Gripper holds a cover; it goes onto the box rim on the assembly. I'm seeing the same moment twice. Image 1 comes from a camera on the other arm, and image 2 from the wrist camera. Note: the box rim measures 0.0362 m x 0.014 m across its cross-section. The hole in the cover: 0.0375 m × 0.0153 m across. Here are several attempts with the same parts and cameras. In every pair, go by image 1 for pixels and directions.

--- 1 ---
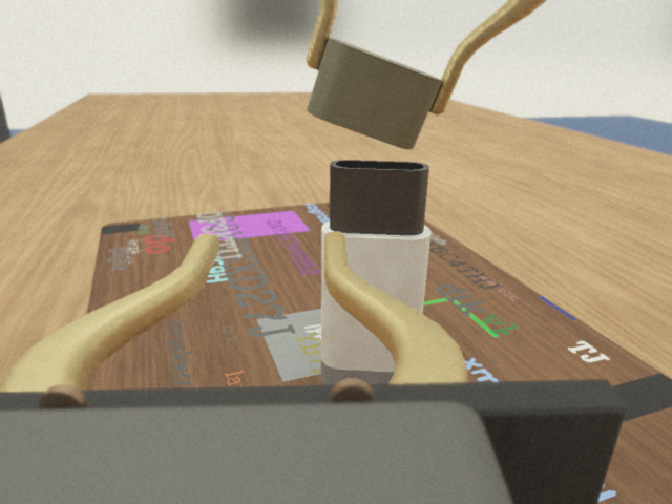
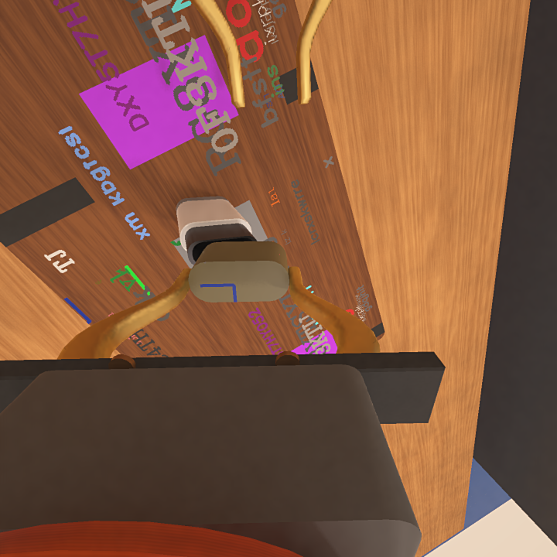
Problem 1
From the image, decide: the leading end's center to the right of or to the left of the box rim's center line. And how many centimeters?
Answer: 0.74 cm left
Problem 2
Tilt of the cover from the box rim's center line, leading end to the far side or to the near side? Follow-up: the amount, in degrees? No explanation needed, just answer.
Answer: 1° to the far side
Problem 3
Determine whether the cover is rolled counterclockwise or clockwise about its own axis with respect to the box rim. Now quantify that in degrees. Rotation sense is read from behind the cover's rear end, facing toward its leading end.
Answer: 1° counterclockwise
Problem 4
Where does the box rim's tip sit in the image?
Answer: (379, 164)
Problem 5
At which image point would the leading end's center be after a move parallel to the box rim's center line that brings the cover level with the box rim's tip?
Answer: (359, 163)

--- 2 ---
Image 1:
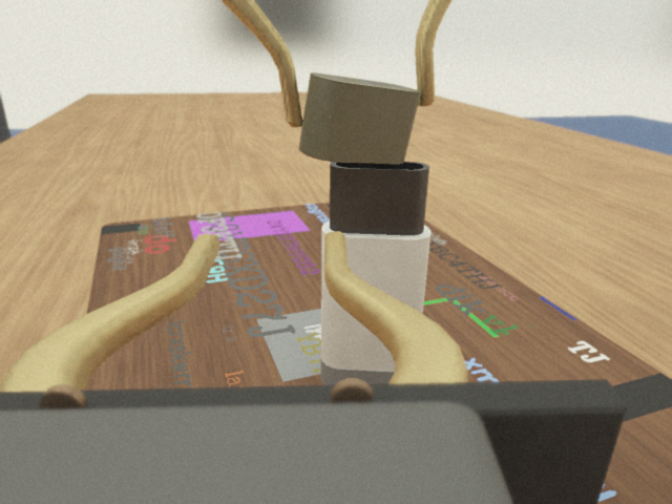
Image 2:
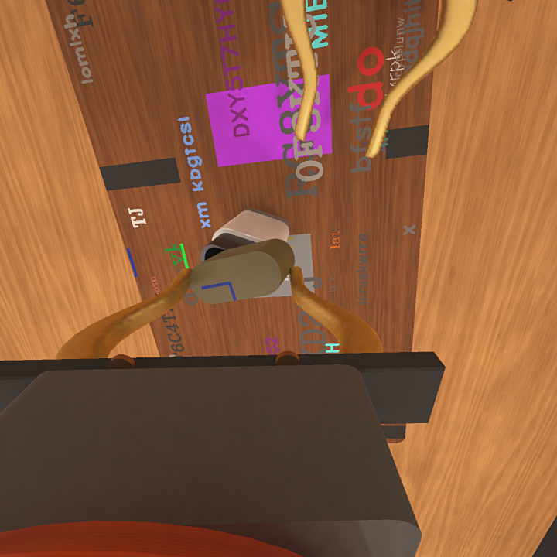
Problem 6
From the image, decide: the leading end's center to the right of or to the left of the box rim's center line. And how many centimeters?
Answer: 0.95 cm left
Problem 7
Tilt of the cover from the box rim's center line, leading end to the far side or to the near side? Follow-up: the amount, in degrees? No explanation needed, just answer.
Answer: 0°
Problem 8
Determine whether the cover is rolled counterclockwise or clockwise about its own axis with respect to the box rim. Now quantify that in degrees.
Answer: 34° counterclockwise
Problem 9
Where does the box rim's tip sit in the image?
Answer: (379, 164)
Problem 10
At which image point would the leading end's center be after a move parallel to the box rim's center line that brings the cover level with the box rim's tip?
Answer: (352, 168)

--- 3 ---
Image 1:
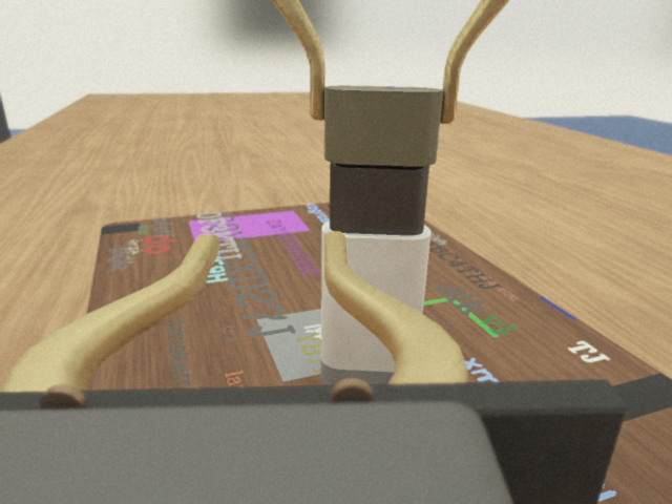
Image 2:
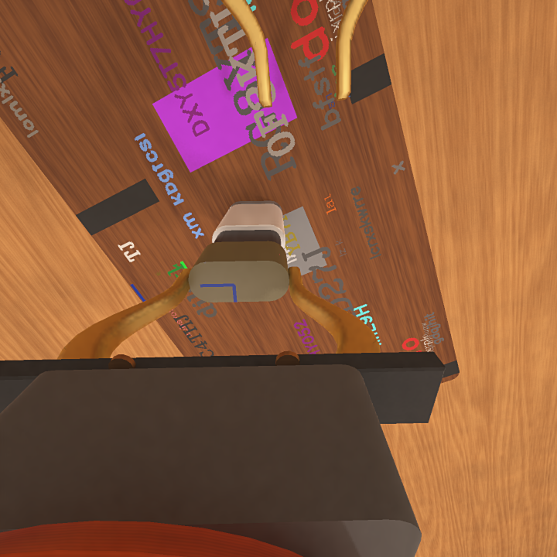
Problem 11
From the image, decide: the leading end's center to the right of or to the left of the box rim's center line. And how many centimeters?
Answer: 0.00 cm
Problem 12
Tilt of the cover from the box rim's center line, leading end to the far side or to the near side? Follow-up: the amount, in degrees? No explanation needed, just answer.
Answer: 0°
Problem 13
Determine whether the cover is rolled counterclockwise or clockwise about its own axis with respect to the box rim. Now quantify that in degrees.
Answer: 0°
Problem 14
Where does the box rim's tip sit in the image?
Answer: (379, 164)
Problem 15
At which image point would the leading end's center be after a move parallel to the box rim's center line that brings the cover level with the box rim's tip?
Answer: (379, 164)

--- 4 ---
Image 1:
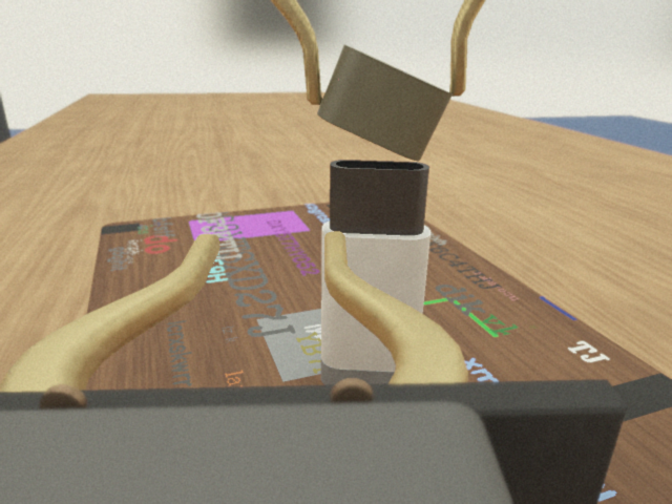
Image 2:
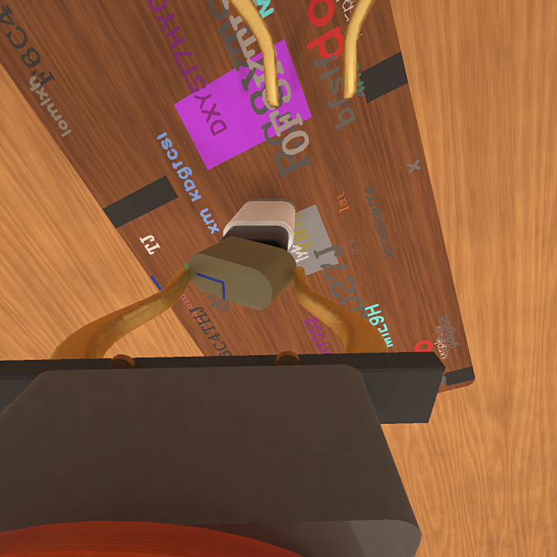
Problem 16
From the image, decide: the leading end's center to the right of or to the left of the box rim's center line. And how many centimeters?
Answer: 0.44 cm left
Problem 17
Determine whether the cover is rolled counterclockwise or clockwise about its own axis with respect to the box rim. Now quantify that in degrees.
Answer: 6° clockwise
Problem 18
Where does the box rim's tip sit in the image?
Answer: (379, 164)
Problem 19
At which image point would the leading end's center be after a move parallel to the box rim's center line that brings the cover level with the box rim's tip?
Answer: (367, 164)
